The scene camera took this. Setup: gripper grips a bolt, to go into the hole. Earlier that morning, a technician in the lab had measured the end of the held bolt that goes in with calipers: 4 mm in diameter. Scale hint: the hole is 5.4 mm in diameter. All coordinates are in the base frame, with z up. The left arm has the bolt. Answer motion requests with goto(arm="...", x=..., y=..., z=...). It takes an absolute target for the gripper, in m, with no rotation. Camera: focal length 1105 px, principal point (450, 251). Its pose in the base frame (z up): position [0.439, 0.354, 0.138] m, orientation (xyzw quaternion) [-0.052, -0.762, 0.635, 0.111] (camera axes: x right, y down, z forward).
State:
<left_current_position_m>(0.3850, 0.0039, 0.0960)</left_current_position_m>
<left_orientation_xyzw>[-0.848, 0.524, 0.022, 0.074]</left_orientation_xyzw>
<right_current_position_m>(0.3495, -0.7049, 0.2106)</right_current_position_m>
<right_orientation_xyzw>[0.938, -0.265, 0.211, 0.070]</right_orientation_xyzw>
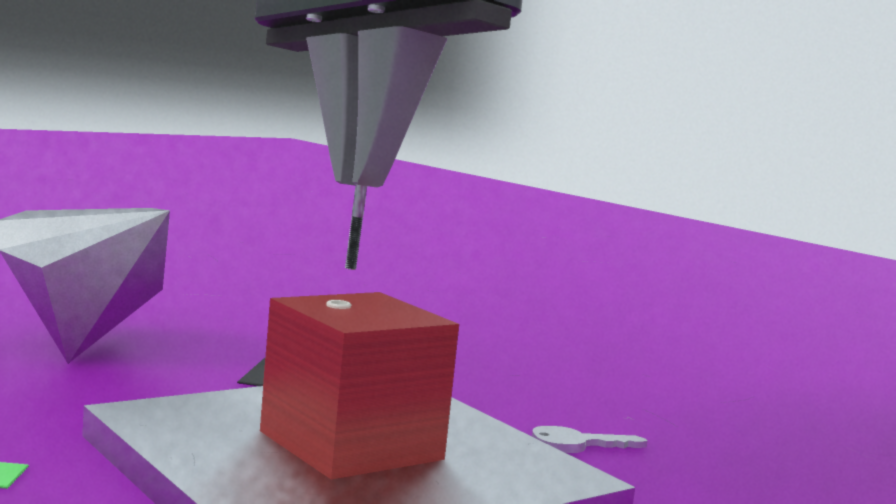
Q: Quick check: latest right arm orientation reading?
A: [0.938, -0.265, 0.211, 0.070]
